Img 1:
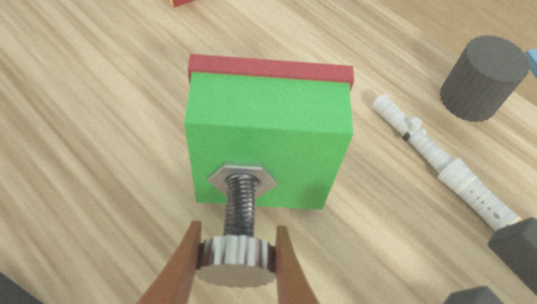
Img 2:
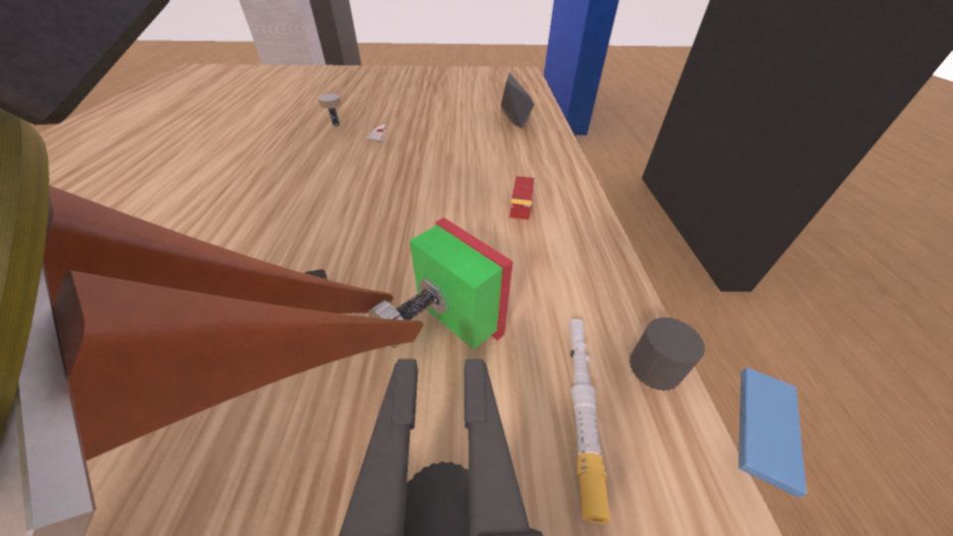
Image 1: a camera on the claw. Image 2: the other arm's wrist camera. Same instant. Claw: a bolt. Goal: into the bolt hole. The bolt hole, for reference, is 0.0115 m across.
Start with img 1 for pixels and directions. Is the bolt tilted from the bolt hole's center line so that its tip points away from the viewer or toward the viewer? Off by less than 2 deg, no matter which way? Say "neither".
neither
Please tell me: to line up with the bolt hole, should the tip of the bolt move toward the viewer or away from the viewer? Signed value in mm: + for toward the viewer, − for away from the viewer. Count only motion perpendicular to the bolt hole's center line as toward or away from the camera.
-2
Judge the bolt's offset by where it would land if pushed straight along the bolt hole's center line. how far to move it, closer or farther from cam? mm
farther, 2 mm
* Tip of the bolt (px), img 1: (242, 181)
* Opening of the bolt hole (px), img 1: (242, 183)
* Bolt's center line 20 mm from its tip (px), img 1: (238, 237)
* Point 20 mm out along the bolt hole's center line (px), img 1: (238, 239)
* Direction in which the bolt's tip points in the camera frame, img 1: [0.03, -0.85, 0.53]
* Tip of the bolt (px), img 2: (431, 295)
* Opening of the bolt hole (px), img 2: (431, 297)
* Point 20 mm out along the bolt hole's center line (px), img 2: (402, 317)
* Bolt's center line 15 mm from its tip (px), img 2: (409, 310)
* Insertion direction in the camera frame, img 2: [0.70, -0.49, 0.52]
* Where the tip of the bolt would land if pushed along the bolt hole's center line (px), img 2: (431, 295)
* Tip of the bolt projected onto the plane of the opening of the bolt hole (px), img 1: (242, 180)
